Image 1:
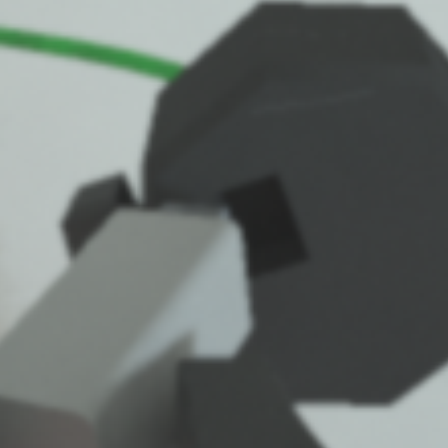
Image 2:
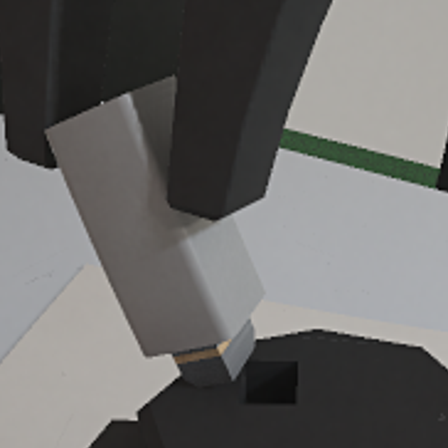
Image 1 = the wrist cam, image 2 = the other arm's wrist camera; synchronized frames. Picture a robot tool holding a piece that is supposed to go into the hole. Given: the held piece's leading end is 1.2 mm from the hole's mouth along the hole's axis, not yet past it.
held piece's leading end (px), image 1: (207, 240)
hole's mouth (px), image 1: (261, 228)
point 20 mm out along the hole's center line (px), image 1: (262, 334)
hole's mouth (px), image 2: (269, 381)
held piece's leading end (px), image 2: (226, 367)
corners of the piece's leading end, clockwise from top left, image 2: (220, 355), (254, 348), (233, 381), (198, 387)
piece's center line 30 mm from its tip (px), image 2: (126, 141)
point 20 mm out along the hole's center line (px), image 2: (264, 226)
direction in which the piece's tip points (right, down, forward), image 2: [0.35, 0.91, 0.21]
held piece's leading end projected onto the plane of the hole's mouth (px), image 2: (227, 376)
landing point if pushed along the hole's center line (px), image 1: (208, 234)
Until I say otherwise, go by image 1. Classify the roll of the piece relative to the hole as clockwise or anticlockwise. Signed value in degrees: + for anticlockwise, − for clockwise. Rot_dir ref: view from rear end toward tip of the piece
-14
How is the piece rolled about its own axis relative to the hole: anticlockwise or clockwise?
clockwise
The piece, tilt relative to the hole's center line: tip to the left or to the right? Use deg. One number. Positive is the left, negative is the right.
-20
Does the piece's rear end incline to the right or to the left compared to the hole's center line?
left
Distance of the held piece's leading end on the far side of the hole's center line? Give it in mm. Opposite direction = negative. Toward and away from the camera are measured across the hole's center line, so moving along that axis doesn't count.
0.9
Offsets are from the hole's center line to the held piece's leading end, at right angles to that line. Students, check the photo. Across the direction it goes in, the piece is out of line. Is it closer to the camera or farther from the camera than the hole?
Farther
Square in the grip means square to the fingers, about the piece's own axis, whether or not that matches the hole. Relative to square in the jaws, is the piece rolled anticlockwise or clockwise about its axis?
anticlockwise
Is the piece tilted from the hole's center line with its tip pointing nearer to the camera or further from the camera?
nearer
